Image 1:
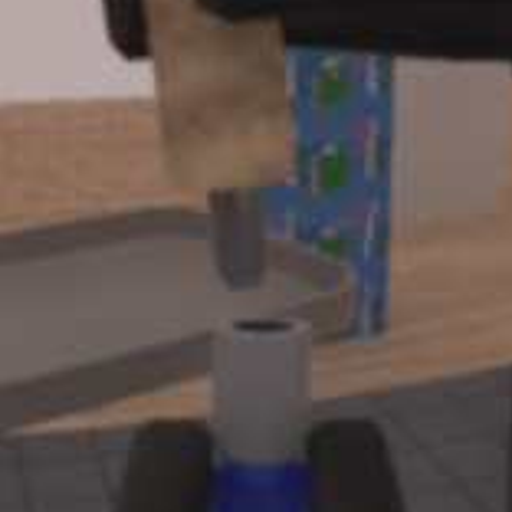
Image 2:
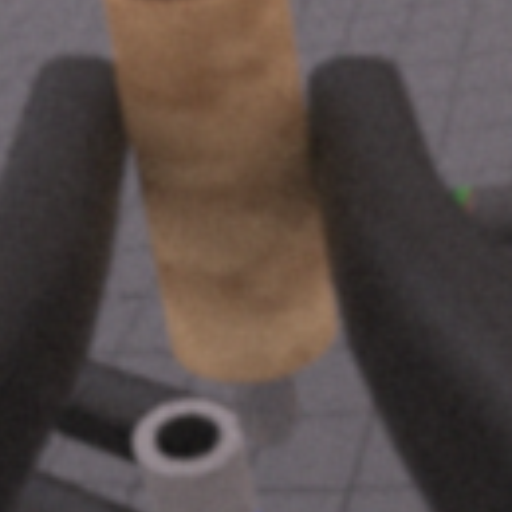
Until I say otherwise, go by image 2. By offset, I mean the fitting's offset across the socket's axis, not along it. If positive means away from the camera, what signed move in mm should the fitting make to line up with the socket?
+3.6 mm

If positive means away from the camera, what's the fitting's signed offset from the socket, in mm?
-3.6 mm

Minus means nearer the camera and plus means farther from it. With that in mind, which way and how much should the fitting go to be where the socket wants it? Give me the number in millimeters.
+3.6 mm

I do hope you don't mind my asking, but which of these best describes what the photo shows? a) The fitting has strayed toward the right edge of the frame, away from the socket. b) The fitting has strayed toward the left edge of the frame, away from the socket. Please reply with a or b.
a

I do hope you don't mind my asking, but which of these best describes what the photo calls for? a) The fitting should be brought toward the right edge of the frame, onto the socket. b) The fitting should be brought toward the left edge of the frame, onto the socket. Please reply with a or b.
b

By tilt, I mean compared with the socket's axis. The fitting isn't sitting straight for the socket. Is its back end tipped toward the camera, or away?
Away

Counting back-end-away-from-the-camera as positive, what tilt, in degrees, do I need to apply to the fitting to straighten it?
-9 degrees

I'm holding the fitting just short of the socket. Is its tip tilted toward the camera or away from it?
Toward the camera.
